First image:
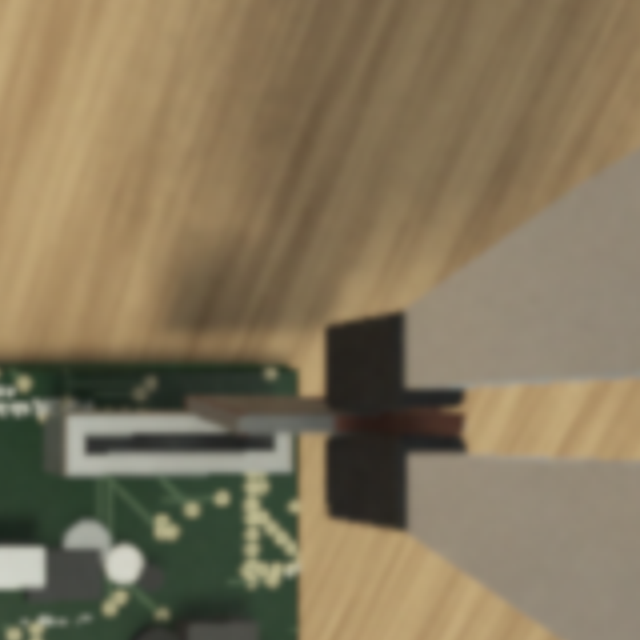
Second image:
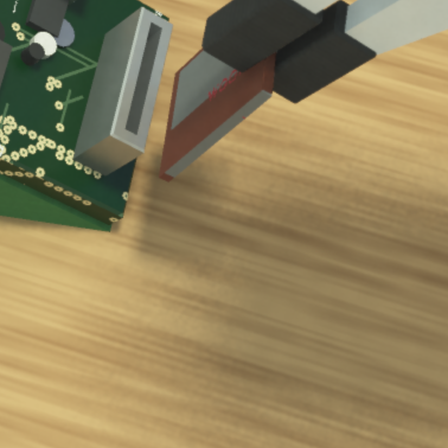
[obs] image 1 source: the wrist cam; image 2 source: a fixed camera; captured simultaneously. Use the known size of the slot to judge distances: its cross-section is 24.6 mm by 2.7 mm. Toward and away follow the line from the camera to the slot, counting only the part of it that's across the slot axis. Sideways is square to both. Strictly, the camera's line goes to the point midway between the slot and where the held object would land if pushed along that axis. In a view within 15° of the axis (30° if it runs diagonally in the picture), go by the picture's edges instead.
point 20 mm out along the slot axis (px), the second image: (206, 35)
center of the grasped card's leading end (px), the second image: (171, 126)
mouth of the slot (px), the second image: (144, 77)
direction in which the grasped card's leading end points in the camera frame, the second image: [-0.56, 0.45, 0.70]
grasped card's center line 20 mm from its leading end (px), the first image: (324, 415)

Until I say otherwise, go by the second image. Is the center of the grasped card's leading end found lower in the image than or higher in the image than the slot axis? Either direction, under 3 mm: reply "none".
lower
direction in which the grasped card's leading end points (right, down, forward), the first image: [-0.20, -0.06, 0.98]
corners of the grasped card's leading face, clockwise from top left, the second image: (174, 73), (184, 78), (168, 182), (157, 178)

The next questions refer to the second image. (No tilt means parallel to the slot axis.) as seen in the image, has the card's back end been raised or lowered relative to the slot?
it's been raised.

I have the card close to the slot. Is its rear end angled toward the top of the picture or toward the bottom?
Top

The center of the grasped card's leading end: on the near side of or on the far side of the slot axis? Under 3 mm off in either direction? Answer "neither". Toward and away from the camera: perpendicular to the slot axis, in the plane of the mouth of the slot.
near side
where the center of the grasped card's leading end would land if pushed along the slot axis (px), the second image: (153, 137)
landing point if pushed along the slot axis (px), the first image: (266, 404)
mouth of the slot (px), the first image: (182, 443)
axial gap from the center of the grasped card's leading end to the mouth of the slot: 5.9 mm
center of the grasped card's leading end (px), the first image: (282, 404)
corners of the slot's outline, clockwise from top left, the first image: (84, 433), (275, 431), (275, 452), (84, 455)

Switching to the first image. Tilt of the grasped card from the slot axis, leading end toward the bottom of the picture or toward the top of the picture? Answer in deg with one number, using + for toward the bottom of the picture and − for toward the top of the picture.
-4.0

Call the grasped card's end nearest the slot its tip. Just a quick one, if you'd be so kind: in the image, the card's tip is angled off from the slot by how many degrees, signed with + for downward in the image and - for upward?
-4.0°
